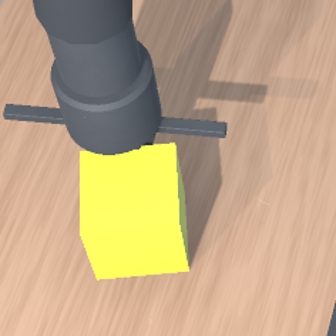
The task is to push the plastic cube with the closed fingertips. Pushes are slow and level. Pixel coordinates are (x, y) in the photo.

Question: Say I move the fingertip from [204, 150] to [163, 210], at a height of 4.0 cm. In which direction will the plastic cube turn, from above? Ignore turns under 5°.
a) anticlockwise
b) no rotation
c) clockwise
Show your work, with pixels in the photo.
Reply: In the photo, it goes mostly down.
The center of mass is at [135, 212]. Projected to the push's height, it's at [132, 202].
The push's line passes right of the center of mass.
Pushing down, right of the center of mass, turns it clockwise.
Answer: c
